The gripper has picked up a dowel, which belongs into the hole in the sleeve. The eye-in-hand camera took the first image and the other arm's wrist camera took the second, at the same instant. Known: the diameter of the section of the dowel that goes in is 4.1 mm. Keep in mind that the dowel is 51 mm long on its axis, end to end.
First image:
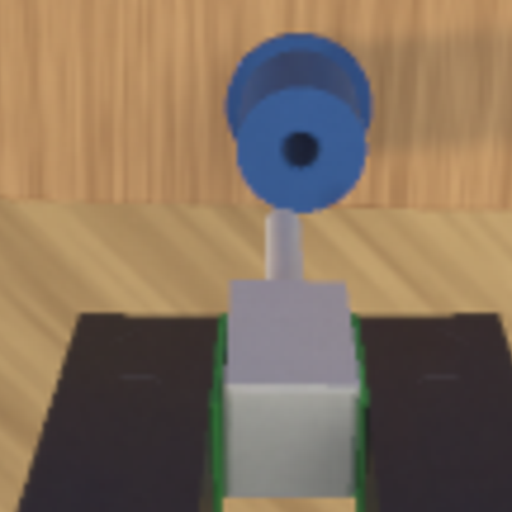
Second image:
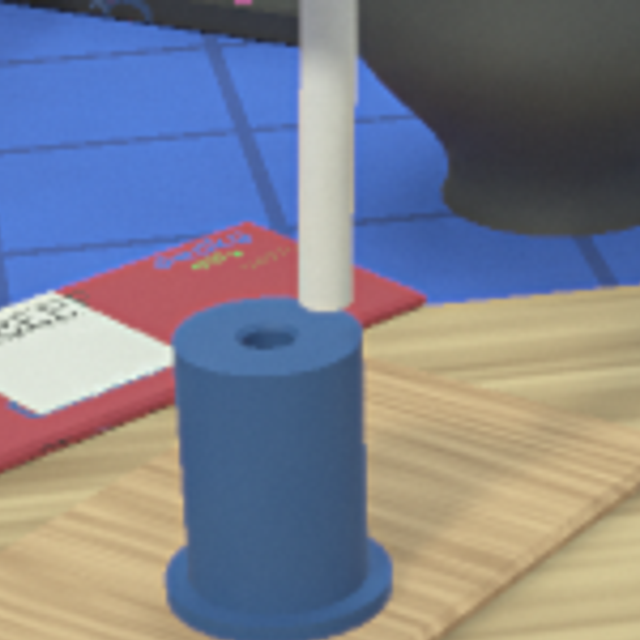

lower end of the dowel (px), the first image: [282, 224]
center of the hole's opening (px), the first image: [301, 150]
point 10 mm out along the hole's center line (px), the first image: [302, 175]
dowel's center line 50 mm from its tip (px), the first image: [291, 441]
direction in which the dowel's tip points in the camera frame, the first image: [-0.02, -0.33, 0.94]
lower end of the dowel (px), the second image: [324, 300]
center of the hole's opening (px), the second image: [267, 335]
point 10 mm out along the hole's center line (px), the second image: [261, 214]
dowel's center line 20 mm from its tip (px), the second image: [328, 40]
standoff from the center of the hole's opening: 5.4 mm
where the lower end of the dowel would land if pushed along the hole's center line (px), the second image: [327, 365]
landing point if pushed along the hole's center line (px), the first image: [282, 210]
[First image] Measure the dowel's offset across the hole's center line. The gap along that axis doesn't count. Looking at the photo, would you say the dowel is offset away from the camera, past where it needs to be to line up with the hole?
Yes
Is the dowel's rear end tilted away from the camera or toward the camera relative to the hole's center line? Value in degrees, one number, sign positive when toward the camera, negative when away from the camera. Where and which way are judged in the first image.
-3
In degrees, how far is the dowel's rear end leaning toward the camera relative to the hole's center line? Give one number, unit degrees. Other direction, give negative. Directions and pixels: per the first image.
-3
